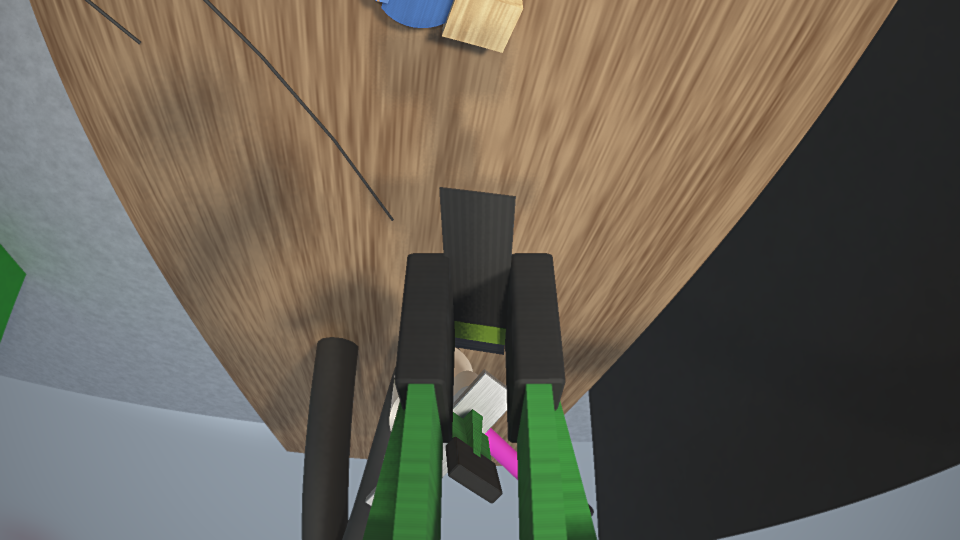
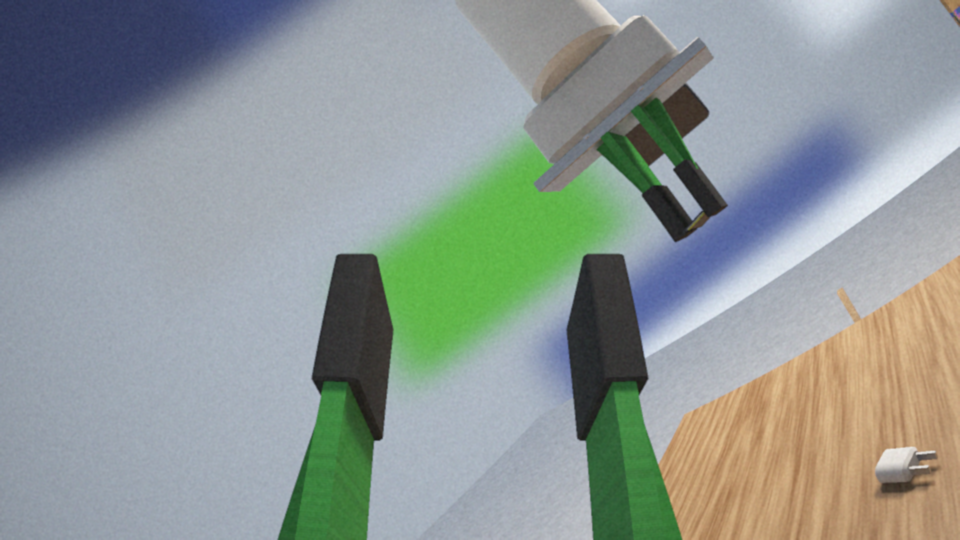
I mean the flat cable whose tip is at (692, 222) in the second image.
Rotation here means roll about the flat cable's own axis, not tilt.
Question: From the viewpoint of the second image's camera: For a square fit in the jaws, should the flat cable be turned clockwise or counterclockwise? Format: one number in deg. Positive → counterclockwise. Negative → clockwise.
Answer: -10

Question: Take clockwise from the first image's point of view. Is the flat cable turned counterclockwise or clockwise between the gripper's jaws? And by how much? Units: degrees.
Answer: Clockwise, 10°

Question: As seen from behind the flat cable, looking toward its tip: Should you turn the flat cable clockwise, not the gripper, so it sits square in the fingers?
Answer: No

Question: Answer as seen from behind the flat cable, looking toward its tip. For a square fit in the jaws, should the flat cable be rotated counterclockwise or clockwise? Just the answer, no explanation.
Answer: Counterclockwise

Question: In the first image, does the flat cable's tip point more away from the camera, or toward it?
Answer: Away
